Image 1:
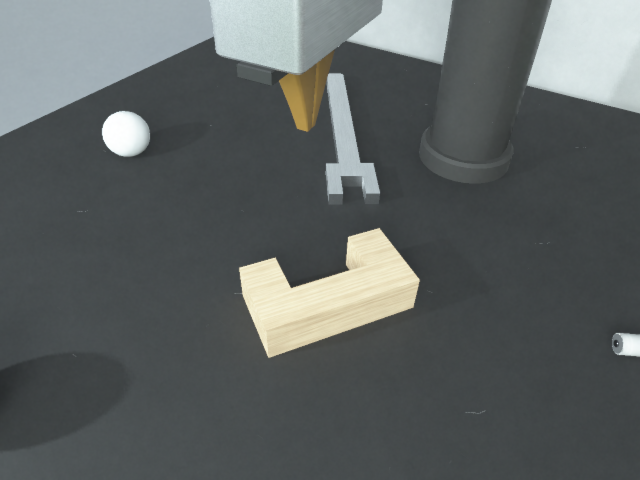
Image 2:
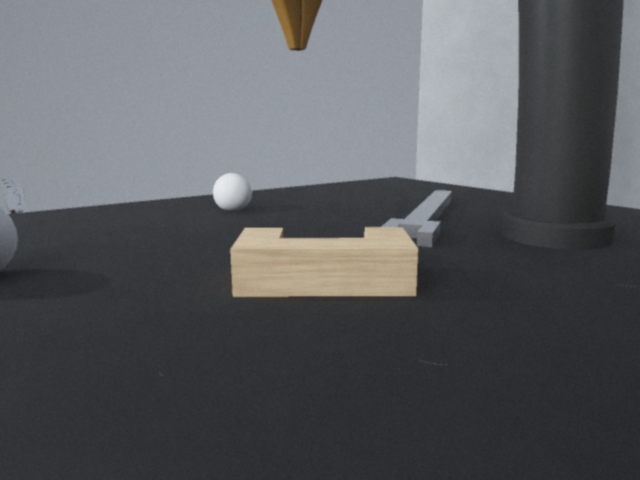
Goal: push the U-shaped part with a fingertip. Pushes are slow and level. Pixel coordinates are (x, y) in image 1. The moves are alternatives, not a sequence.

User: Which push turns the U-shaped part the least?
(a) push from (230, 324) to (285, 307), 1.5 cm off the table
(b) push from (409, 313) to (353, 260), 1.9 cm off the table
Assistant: (a)

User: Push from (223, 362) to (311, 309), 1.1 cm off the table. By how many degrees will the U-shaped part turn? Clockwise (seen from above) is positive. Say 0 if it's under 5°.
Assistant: 0

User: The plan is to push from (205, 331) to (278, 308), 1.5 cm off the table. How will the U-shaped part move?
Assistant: It slides along with almost no turn.

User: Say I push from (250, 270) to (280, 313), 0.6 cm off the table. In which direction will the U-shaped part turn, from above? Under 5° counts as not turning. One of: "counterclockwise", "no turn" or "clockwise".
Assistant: counterclockwise

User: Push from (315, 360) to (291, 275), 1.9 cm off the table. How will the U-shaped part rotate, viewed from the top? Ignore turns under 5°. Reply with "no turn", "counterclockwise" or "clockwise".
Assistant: clockwise

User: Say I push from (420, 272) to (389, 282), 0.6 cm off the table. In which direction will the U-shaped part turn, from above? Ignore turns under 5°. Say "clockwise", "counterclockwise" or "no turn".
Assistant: no turn
